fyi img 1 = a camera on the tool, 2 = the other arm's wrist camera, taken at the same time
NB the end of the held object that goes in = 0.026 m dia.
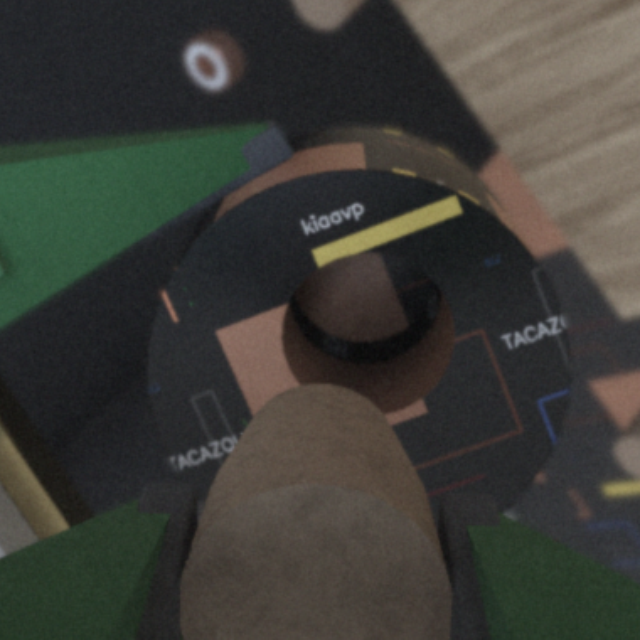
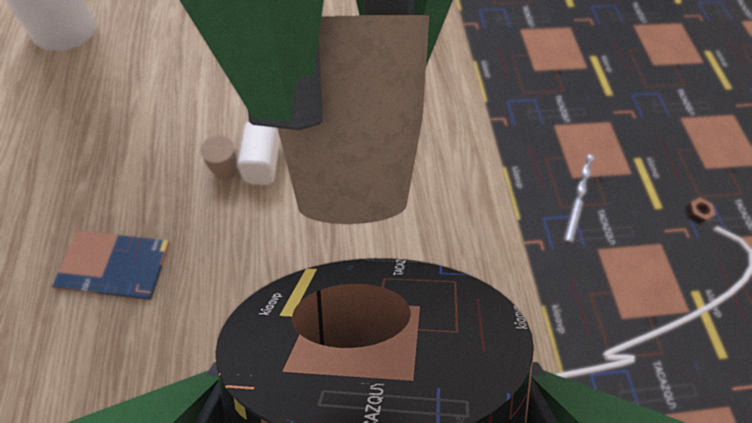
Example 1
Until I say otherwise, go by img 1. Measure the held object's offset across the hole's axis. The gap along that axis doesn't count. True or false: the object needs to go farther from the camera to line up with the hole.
False
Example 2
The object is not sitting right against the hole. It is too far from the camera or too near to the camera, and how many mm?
Too far from the camera, by 5.7 mm.
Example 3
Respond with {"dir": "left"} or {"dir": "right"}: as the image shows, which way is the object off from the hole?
{"dir": "left"}
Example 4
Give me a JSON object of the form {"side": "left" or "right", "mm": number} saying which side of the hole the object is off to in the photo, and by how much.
{"side": "left", "mm": 7.0}
